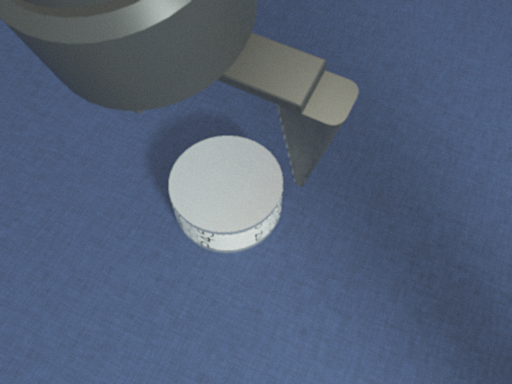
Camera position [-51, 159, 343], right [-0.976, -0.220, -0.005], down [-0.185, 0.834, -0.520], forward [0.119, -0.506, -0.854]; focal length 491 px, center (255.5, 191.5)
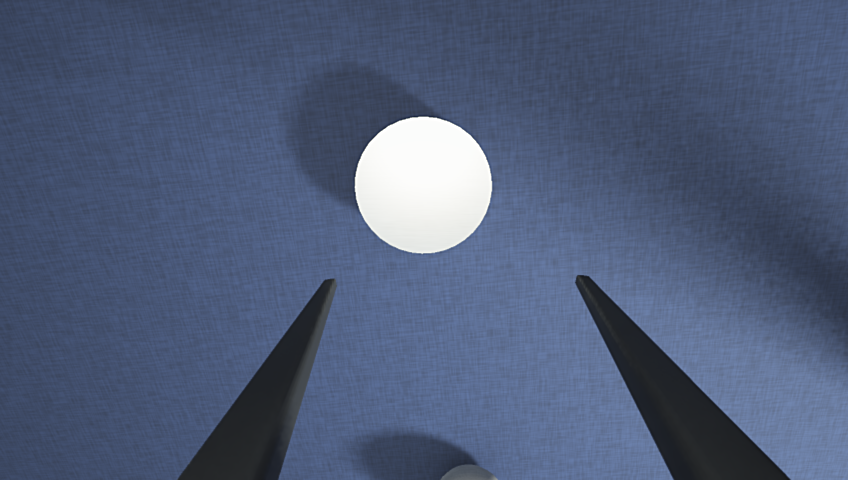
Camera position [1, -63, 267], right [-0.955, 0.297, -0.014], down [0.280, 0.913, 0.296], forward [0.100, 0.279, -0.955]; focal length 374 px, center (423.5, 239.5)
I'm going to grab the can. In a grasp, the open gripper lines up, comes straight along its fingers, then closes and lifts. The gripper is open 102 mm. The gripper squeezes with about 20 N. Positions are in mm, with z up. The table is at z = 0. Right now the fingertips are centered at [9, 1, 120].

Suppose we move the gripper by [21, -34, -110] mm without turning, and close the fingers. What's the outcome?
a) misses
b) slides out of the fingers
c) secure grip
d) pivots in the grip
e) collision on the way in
e

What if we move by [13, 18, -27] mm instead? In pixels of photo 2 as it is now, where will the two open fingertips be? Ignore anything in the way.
[339, 299] and [537, 296]

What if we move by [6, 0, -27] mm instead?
[337, 264] and [543, 260]

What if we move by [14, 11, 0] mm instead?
[315, 312] and [548, 309]

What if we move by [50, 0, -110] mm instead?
[308, 239] and [449, 237]

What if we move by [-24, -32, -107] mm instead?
[390, 166] and [542, 163]

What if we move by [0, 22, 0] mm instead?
[353, 325] and [584, 322]

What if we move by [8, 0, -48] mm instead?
[343, 251] and [528, 248]

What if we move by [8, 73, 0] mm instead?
[374, 419] and [586, 417]
